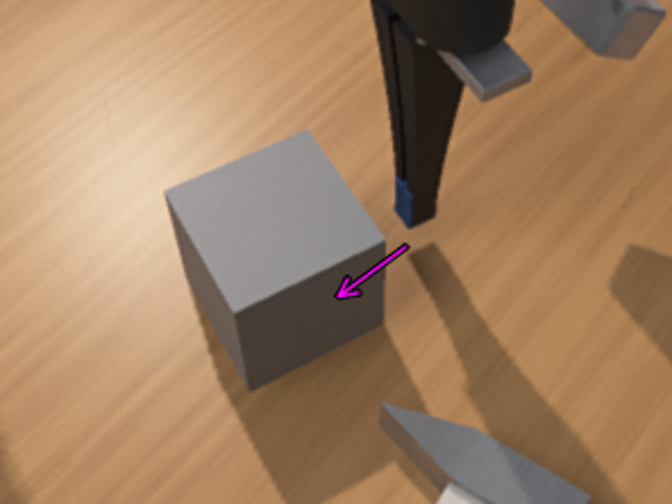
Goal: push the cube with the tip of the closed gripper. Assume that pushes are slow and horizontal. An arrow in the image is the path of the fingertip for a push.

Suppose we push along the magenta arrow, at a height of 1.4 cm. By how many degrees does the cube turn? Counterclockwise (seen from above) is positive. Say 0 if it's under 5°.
-12
